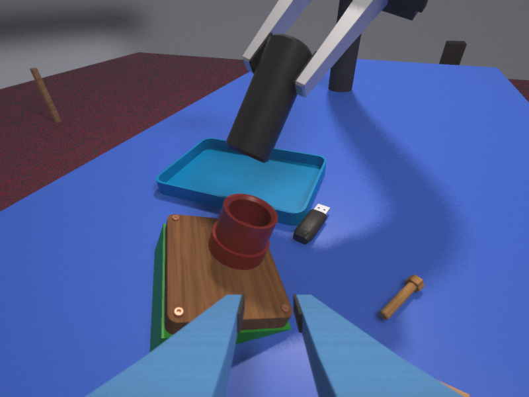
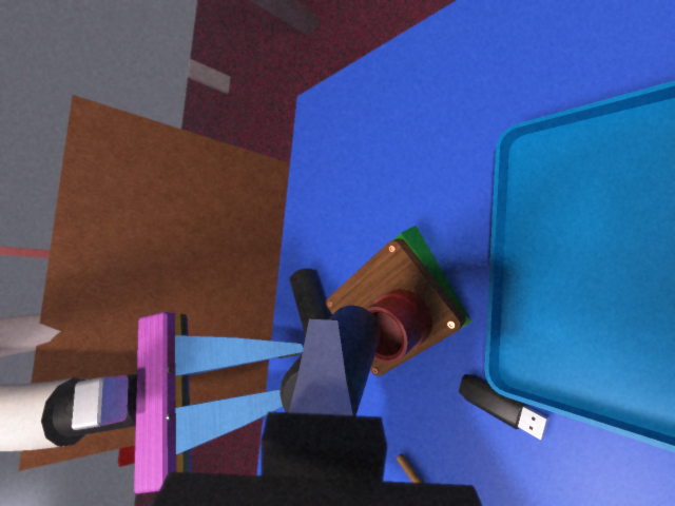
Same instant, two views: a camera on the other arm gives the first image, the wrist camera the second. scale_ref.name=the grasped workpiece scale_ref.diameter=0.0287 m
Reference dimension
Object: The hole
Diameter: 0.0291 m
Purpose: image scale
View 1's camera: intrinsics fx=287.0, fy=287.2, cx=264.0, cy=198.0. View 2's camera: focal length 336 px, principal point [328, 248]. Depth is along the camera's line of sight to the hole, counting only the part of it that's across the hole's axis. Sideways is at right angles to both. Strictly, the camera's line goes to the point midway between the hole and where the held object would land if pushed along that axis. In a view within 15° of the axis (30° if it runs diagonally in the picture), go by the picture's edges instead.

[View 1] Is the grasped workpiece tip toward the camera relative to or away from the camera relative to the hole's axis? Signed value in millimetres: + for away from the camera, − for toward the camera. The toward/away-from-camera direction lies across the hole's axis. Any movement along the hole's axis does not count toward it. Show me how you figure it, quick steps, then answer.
View 1: leading end at [245, 155], hole at [251, 210]
View 2: leading end at [354, 329], hole at [380, 335]
Let g be the gap along the axis, d the offset away from view 1's camera, and s the offset to the right in view 1
s ≈ -14.9 mm
In view 1 it looks 30.5 mm out along the axis: 0.84 g + 0.54 d + 0.03 s = 30.5
In view 2 it looks 9.4 mm out along the axis: 0.62 g - 0.71 d + 0.32 s = 9.4
Solving: g = 31.8 mm, d = 7.8 mm
Answer: +7.8

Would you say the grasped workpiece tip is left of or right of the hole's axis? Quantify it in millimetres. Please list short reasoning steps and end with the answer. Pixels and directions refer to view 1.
Leading end at [245, 155], hole at [251, 210]
Gap along the axis ≈ 31.7 mm
Pushed straight in, it lands at [232, 196]
Its miss has a component of 22.5 px left
Scale that way ≈ 1.51 px/mm
Offset = 22.5 / 1.51 = 14.9 mm
Answer: left, 14.9 mm

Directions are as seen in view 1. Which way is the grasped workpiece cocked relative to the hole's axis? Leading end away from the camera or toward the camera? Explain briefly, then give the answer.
If it were straight, the grasped workpiece would be seen about 67° from end-on
It's seen about 90° from end-on
Its back end leans 90 - 67 = 23° away from the camera, so its leading end points toward the camera
Answer: toward
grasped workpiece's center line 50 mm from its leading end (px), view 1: [278, 77]
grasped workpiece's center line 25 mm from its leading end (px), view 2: [344, 348]
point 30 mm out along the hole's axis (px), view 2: [353, 355]
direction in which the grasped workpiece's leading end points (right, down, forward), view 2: [0.27, -0.13, 0.95]
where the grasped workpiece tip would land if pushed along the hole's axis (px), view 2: [383, 311]

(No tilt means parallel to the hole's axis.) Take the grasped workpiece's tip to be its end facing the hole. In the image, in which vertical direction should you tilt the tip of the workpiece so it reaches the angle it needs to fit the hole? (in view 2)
Down

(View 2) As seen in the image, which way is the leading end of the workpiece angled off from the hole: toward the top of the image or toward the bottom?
top

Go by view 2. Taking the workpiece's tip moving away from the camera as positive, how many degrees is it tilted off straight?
20°
